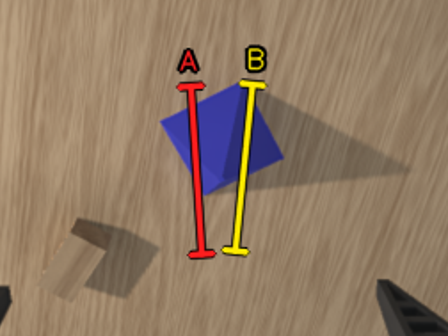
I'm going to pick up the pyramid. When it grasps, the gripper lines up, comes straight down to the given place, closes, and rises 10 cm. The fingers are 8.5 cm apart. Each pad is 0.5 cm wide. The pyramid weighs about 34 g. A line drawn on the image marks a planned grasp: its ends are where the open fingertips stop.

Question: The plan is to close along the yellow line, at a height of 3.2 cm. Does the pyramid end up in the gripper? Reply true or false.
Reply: false
